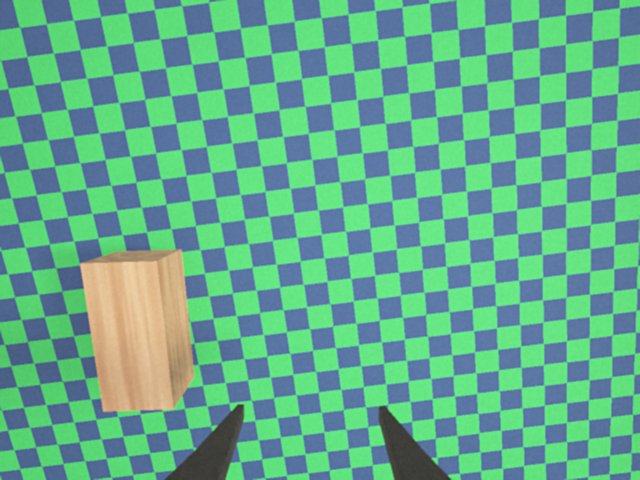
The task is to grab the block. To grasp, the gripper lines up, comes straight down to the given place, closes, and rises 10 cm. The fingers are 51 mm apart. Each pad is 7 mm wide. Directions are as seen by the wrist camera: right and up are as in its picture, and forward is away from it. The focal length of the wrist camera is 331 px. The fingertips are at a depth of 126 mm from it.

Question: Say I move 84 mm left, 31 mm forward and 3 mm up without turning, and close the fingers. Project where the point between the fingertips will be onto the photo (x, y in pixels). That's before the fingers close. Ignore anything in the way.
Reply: [135, 370]

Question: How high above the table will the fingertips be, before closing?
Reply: 24 mm

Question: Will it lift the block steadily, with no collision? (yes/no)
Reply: yes

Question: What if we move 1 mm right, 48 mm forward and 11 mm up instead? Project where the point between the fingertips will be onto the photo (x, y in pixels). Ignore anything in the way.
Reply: [315, 343]

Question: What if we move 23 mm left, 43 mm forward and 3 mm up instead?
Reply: [269, 361]

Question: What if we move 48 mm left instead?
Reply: [186, 411]
